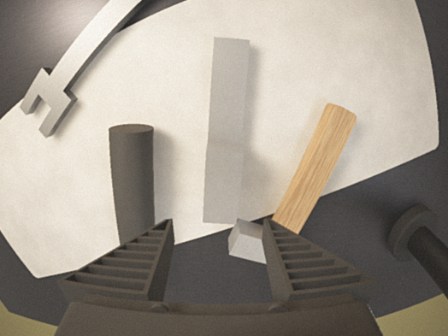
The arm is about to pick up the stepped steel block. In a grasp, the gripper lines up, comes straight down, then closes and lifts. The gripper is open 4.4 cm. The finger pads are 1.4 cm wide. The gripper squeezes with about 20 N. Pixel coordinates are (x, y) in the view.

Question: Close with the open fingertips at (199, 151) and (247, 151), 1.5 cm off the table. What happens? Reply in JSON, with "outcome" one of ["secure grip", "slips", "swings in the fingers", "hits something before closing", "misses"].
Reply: {"outcome": "secure grip"}
